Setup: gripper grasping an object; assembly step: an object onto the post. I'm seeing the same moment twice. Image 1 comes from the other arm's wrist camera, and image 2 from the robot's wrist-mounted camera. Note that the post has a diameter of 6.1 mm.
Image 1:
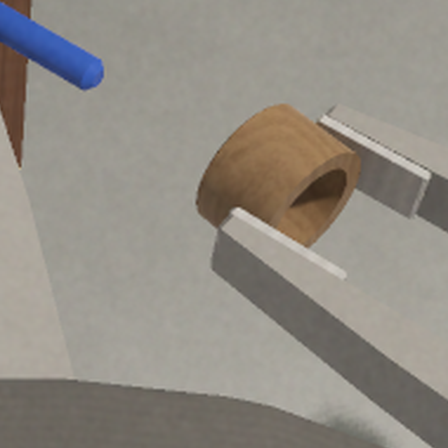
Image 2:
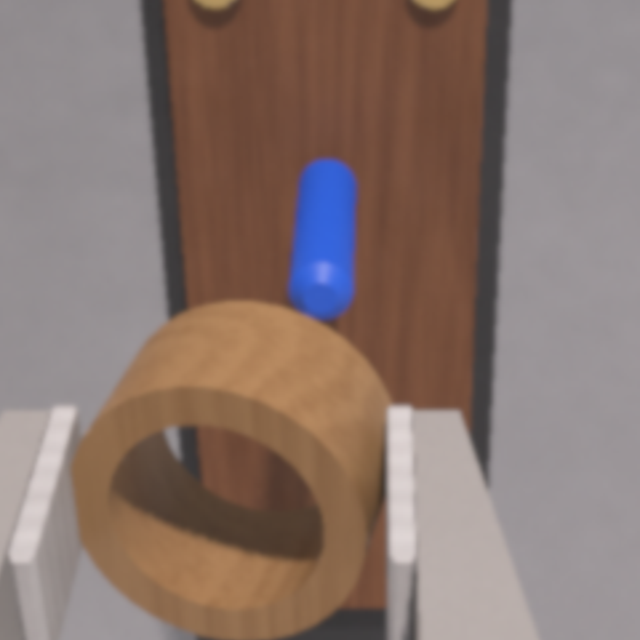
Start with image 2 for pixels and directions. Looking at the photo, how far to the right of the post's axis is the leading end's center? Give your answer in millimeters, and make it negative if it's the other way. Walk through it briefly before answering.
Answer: Leading end at [260, 426], post at [320, 298]
Gap along the axis ≈ 30.8 mm
Pushed straight on, it lands at [280, 249]
Its miss has a component of 44.5 px left
Scale that way ≈ 10.59 px/mm
Offset = 44.5 / 10.59 = 4.2 mm
So: -4.2
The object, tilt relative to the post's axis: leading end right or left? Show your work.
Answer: Leading end at [260, 426]
10 mm back along its center line: [226, 497]
If it were straight, that would be at [252, 500]
The difference has a component of 26.1 px left
At about 13.72 px/mm, that's 26.1 / 13.72 = 1.9 mm
Its rear end leans asin(1.9 / 10) = 11° that way, so its leading end points right
So: right
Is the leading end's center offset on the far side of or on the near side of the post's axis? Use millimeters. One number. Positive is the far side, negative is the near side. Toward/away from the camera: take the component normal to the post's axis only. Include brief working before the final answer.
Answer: Image 2: leading end at [260, 426], post at [320, 298]
Image 1: leading end at [246, 161], post at [98, 78]
Let g be the gap along the axis, d the offset away from image 2's camera, and s the offset to the right in image 2
s ≈ -4.2 mm
In image 2 it looks 10.2 mm out along the axis: 0.47 g + 0.88 d + 0.03 s = 10.2
In image 1 it looks 26.1 mm out along the axis: 0.93 g + 0.26 d + 0.27 s = 26.1
Solving: g = 30.6 mm, d = -4.6 mm
So: -4.6
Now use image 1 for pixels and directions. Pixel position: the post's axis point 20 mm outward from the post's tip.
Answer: [197, 136]
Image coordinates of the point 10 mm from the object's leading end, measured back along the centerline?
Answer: [294, 199]
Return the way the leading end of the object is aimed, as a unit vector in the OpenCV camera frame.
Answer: [-0.60, -0.55, 0.58]
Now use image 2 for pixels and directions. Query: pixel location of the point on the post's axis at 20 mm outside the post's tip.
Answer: [313, 409]
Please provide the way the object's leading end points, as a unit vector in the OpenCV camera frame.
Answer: [0.19, -0.57, 0.80]
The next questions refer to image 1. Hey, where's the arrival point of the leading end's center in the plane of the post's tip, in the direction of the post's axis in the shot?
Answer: [87, 69]
